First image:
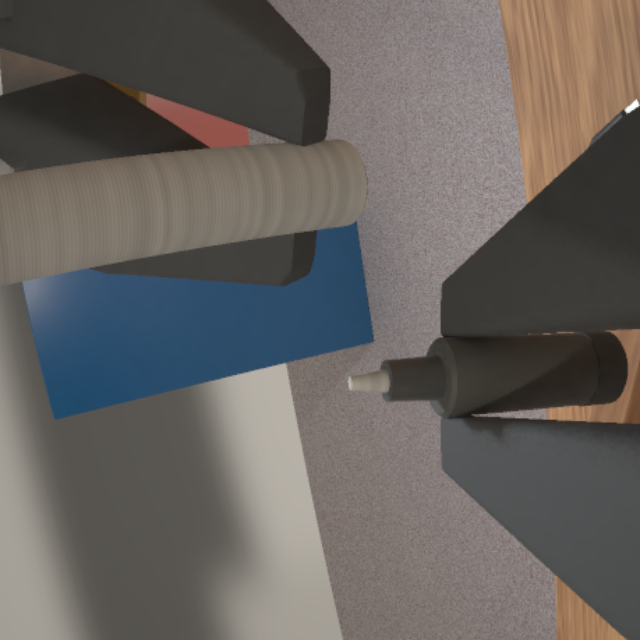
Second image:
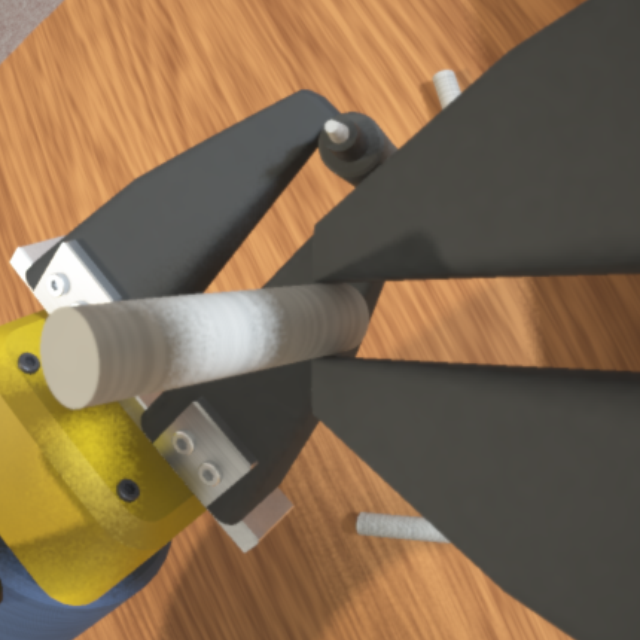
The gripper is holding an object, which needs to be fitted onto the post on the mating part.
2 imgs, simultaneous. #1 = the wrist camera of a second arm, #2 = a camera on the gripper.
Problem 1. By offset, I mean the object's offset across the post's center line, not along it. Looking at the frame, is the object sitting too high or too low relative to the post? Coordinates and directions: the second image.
Too low
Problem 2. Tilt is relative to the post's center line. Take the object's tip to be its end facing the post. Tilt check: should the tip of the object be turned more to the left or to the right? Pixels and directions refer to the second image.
left
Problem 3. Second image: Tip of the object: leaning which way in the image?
Right
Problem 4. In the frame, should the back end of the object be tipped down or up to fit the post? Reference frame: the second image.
up
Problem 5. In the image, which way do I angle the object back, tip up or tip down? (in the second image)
Tip down
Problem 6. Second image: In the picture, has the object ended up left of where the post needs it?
No
